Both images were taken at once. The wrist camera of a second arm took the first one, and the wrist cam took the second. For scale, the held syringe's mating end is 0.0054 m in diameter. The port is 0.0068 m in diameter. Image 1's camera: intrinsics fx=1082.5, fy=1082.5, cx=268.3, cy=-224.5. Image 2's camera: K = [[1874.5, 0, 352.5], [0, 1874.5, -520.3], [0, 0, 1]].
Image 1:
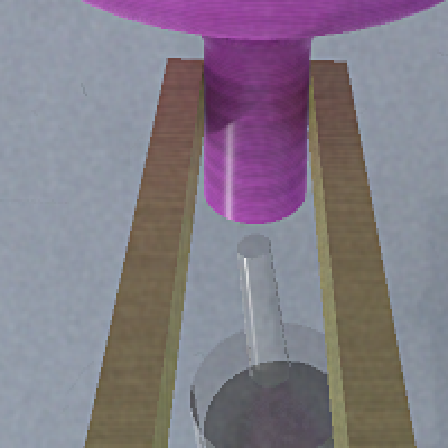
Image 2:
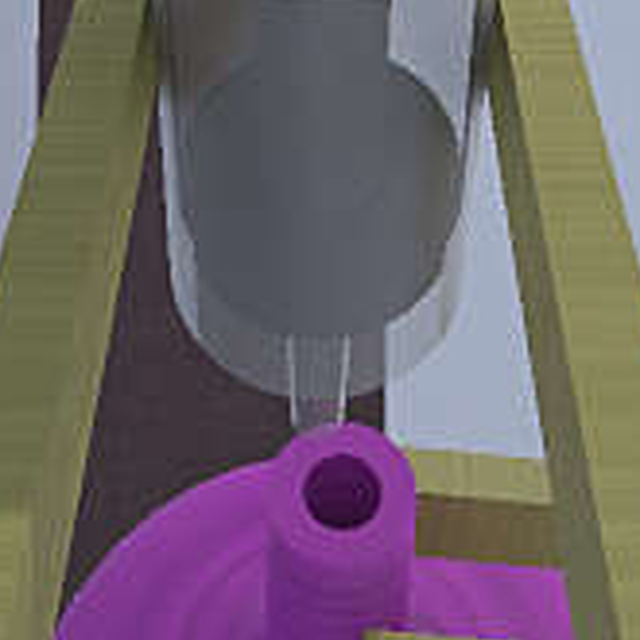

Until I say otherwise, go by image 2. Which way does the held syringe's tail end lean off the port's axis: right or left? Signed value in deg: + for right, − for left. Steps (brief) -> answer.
Leading end at (317, 413)
30 mm back along its center line: (320, 200)
If it were straight, that would be at (325, 158)
The difference has a component of 3.5 px left
At about 13.61 px/mm, that's 3.5 / 13.61 = 0.3 mm
Its tail end leans asin(0.3 / 30) = 1° that way, so its leading end points right
Answer: -1
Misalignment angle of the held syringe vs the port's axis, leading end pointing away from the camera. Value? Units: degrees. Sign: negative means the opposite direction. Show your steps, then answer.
If it were straight, the held syringe would be seen about 34° from end-on
It's seen about 27° from end-on
Its tail end leans 34 - 27 = 7° toward the camera, so its leading end points away from the camera
Answer: 7
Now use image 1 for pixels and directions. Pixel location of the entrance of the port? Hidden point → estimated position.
(255, 188)
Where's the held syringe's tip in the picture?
(253, 245)
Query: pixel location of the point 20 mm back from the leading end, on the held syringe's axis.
(269, 368)
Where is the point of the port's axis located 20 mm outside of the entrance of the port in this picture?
(252, 320)
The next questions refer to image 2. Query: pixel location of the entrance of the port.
(342, 491)
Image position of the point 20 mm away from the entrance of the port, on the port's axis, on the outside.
(349, 338)
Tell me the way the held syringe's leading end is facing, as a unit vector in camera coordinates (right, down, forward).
[-0.02, 0.81, 0.59]
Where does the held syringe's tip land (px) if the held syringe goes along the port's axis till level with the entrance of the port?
(314, 490)
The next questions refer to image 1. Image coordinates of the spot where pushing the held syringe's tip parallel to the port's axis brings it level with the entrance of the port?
(254, 176)
